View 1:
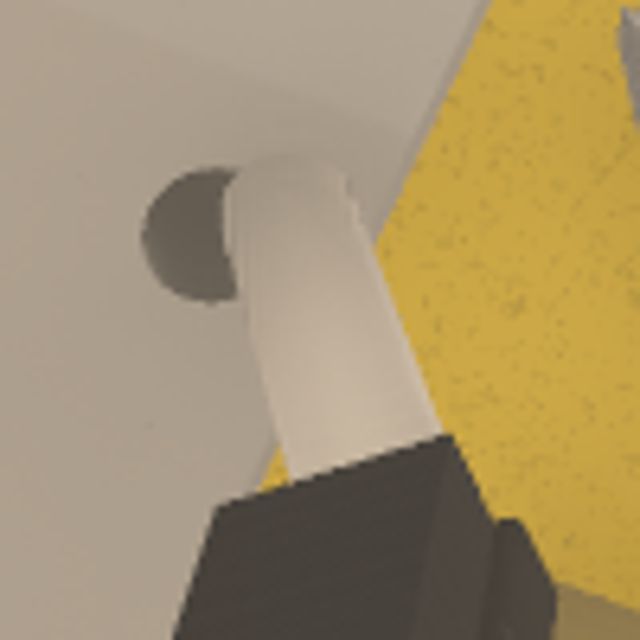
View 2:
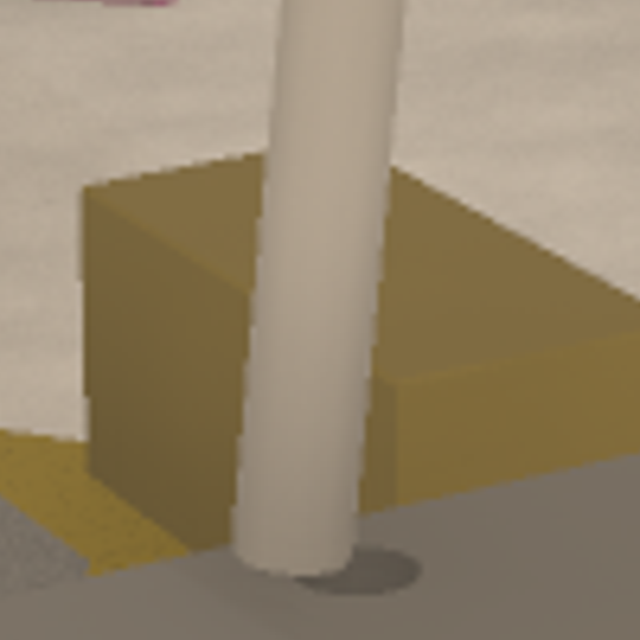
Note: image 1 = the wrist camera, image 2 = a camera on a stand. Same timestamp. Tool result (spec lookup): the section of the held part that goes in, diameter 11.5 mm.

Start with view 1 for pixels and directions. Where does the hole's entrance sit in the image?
[214, 235]

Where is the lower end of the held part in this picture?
[285, 207]

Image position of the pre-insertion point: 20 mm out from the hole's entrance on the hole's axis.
[250, 317]

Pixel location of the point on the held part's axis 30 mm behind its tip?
[342, 379]

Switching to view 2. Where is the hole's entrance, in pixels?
[357, 571]

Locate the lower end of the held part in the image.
[291, 558]

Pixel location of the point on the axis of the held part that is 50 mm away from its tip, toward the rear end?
[337, 57]

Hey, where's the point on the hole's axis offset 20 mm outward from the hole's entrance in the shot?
[356, 379]

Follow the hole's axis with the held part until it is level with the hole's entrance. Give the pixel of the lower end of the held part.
[291, 566]

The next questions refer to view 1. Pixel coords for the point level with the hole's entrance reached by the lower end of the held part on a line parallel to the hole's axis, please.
[284, 204]

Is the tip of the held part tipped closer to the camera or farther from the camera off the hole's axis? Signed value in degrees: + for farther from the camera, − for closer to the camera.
-6

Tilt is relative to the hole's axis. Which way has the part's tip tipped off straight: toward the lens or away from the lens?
Toward the lens, by 6°.

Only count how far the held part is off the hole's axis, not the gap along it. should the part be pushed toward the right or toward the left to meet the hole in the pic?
toward the left

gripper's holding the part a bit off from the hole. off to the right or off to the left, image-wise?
to the right

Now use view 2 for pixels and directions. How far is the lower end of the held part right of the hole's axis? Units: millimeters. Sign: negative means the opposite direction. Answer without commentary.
-6.3

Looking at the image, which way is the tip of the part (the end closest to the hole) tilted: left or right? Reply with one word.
left
